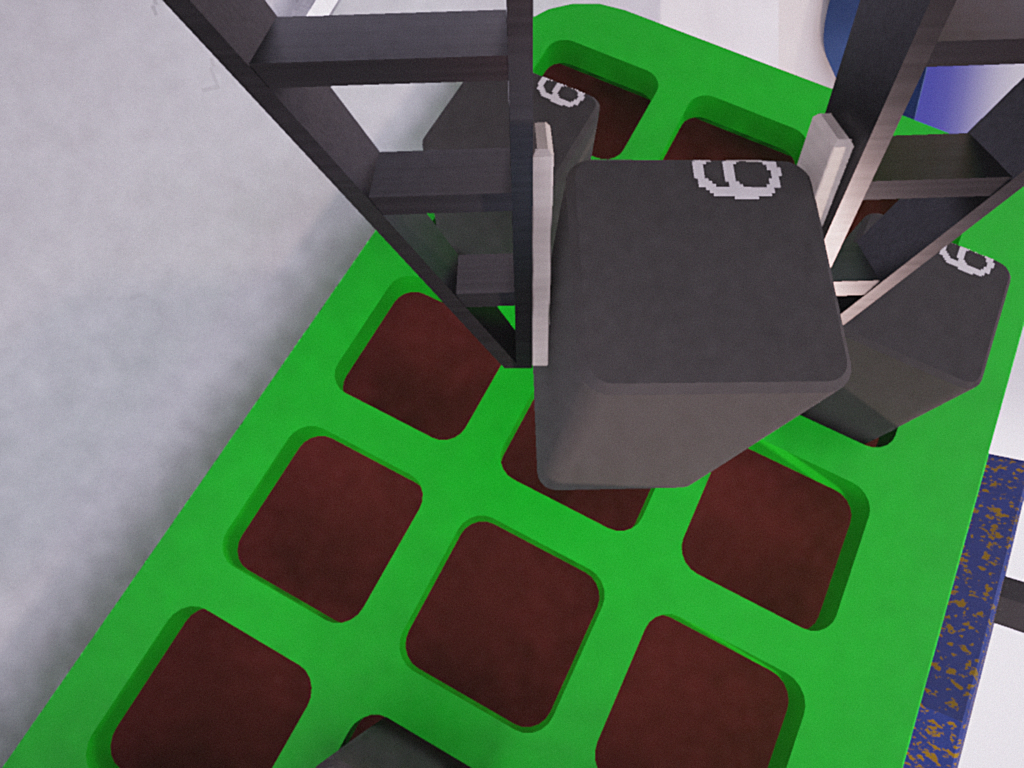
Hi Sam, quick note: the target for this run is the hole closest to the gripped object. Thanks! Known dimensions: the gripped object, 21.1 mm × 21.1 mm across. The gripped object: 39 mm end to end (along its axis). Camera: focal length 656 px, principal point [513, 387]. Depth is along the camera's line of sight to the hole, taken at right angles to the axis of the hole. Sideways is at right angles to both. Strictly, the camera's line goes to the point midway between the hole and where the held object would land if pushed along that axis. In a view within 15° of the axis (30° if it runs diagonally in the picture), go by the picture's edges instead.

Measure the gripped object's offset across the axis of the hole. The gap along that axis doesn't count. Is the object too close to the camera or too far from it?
Too close
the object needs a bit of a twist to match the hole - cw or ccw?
cw
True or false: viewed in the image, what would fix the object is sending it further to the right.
False
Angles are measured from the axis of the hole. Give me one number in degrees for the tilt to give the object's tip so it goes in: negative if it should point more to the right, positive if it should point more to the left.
-2.3°
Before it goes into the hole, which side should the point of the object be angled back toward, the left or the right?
It should be angled back toward the right.
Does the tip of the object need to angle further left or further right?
Further right
